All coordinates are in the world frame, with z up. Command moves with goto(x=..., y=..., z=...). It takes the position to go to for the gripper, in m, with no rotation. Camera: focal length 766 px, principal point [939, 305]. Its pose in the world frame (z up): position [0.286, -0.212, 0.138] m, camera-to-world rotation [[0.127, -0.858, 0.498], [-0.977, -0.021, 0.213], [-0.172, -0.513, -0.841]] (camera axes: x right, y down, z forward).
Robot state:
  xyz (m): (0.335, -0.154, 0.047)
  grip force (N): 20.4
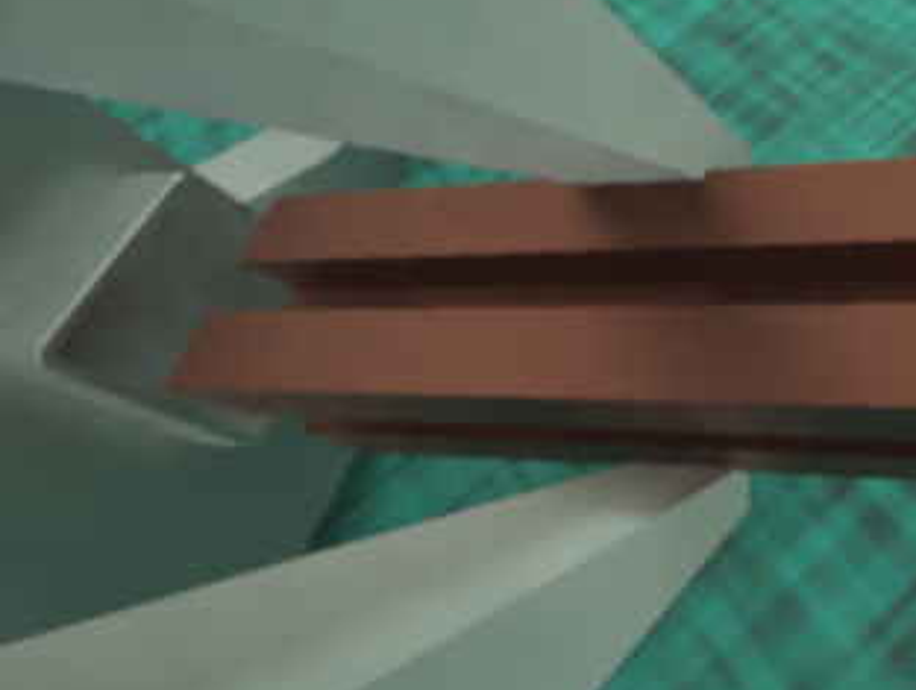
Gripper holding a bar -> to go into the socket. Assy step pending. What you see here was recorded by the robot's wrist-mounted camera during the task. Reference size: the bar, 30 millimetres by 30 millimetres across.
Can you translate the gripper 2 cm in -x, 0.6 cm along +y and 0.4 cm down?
goto(x=0.315, y=-0.148, z=0.043)

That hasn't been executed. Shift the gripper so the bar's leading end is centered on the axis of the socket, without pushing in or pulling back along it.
goto(x=0.338, y=-0.154, z=0.046)

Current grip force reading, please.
20.4 N
